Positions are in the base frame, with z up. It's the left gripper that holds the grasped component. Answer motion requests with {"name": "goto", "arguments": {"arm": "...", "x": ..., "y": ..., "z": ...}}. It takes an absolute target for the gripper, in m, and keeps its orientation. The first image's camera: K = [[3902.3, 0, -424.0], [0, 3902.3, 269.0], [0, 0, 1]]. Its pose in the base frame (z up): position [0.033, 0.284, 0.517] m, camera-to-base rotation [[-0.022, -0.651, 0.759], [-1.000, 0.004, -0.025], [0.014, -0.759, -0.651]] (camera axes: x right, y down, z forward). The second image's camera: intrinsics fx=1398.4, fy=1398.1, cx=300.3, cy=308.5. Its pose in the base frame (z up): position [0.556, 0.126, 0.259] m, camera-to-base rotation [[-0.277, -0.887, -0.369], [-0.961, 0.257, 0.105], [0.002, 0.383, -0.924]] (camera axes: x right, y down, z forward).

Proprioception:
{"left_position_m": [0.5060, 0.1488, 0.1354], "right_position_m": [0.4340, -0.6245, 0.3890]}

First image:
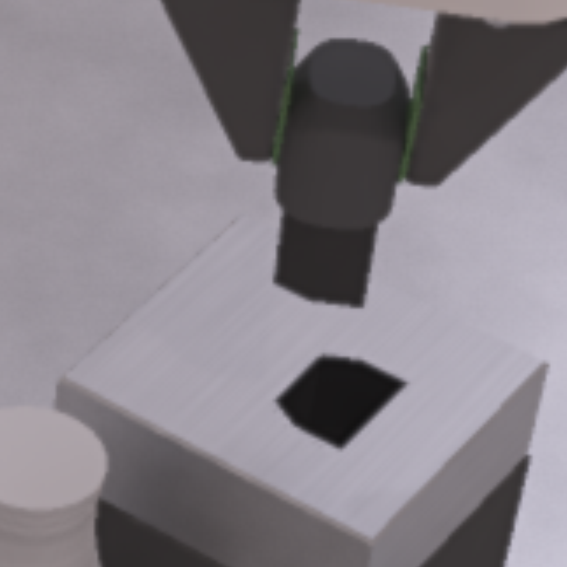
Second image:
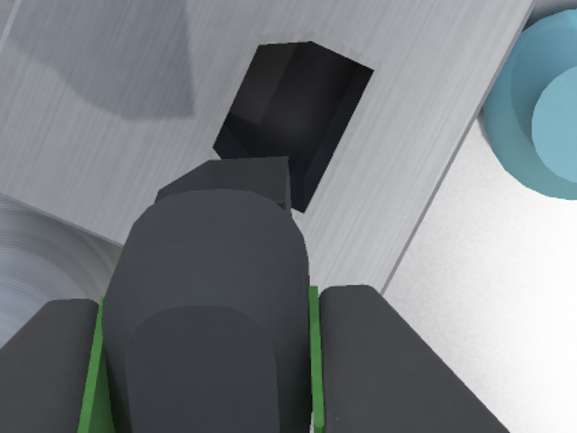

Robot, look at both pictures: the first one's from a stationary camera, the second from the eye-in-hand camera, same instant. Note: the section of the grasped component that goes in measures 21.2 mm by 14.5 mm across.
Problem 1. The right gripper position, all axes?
[0.4340, -0.6245, 0.3890]

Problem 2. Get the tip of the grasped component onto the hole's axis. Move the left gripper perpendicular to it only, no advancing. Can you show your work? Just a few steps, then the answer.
Now at [0.5060, 0.1488, 0.1354]
Move by [0.0041, -0.0078, 0.0000]
x: 0.5060 + 0.0041 = 0.5101
y: 0.1488 - 0.0078 = 0.1410
z: 0.1354 + 0.0000 = 0.1354
Answer: {"name": "goto", "arguments": {"arm": "left", "x": 0.5101, "y": 0.1410, "z": 0.1354}}
